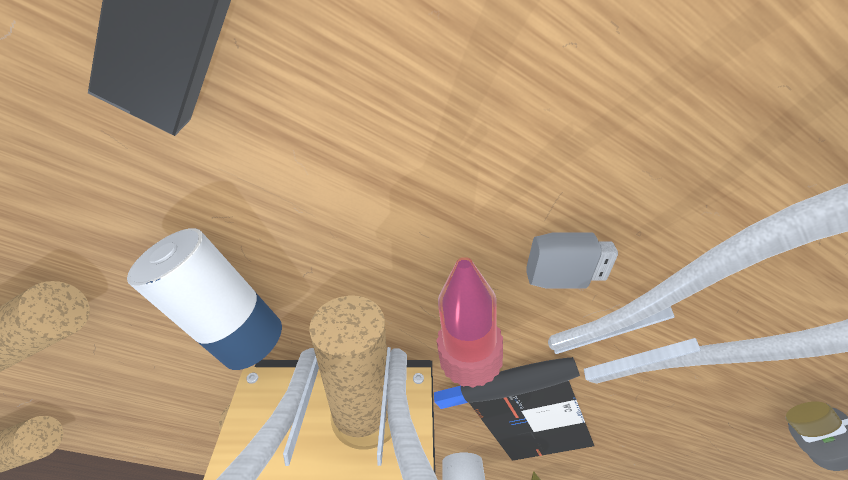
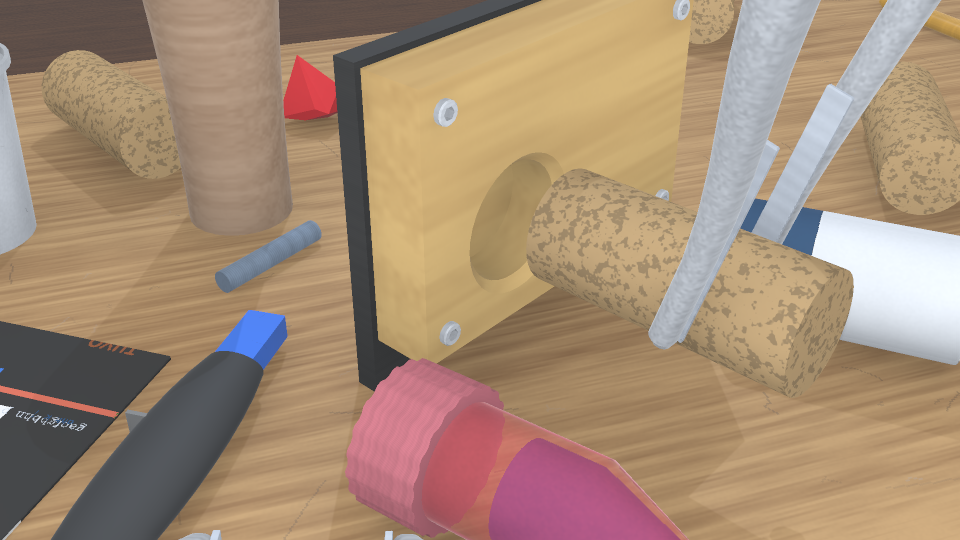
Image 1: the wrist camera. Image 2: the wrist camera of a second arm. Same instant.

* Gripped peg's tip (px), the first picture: (361, 407)
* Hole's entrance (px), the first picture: (367, 412)
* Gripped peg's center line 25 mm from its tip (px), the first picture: (355, 371)
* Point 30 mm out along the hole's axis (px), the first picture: (361, 371)
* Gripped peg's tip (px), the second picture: (564, 225)
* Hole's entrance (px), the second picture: (520, 224)
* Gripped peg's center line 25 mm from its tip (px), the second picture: (678, 274)
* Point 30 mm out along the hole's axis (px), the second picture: (650, 281)
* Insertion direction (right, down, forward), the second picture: [-0.74, -0.36, 0.57]
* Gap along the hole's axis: 9.6 mm
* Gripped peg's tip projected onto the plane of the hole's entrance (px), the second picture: (524, 208)
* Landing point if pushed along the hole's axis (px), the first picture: (363, 419)

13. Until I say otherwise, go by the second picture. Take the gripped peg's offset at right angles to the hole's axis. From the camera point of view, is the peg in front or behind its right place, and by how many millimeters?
In front, 0.7 mm

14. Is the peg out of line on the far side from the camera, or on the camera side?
On the camera side, 0.7 mm.

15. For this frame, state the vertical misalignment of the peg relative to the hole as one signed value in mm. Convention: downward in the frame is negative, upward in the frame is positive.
+3.2 mm

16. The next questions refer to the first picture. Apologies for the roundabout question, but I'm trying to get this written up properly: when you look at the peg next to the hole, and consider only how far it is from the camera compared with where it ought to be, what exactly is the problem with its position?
It's too close to the camera

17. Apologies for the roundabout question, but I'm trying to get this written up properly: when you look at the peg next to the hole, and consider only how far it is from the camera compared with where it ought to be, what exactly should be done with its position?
Move it farther from the camera
